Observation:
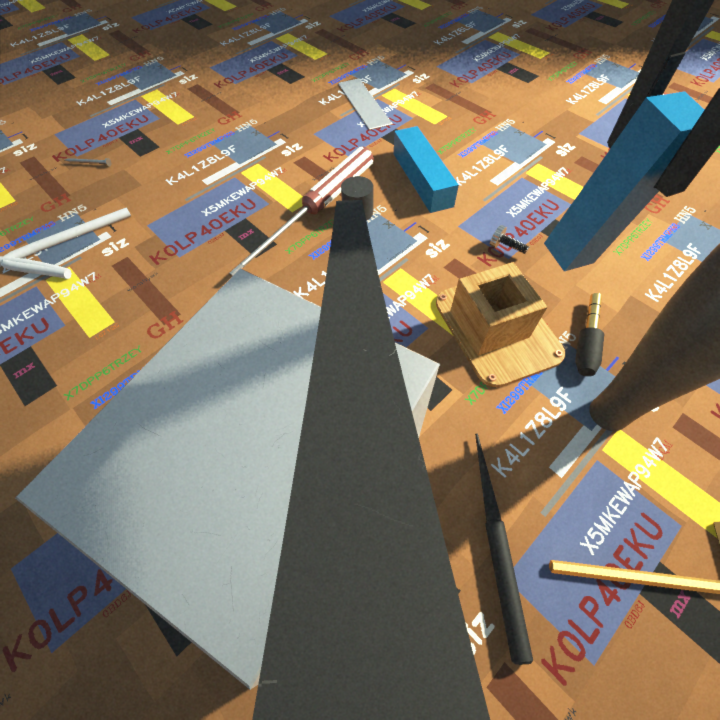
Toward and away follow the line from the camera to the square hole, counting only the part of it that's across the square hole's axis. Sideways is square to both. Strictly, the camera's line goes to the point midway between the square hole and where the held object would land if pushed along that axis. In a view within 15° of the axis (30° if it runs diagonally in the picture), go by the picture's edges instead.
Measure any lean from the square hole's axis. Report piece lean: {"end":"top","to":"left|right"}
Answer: {"end":"top","to":"right"}

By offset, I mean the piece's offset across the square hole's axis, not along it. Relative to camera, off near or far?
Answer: Far

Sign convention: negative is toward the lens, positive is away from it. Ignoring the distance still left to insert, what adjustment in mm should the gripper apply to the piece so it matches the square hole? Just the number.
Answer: -23

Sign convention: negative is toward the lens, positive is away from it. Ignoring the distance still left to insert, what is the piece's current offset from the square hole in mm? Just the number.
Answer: 23

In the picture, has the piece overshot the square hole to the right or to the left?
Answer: It has overshot to the right.

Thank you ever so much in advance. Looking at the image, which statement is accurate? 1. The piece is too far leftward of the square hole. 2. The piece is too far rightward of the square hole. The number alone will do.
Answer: 2
